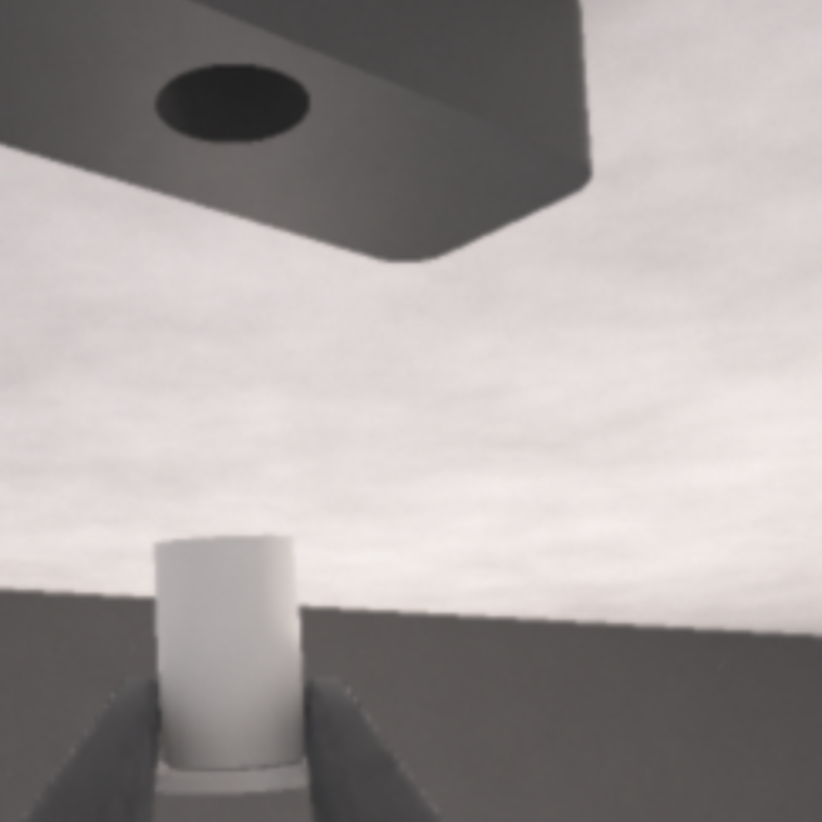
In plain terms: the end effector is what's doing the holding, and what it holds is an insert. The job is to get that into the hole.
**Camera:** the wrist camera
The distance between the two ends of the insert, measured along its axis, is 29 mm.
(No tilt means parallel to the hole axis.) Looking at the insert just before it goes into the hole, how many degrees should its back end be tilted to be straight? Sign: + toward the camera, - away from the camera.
+8°
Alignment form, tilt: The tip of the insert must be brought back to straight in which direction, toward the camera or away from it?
The tip must be brought back 8° away from the camera.
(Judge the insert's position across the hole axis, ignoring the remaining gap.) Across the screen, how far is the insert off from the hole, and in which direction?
1.7 mm to the left
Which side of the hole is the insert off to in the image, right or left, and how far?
Left, 1.7 mm
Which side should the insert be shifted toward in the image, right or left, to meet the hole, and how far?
Right, 1.7 mm
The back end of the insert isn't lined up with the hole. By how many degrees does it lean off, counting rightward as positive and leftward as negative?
+2°
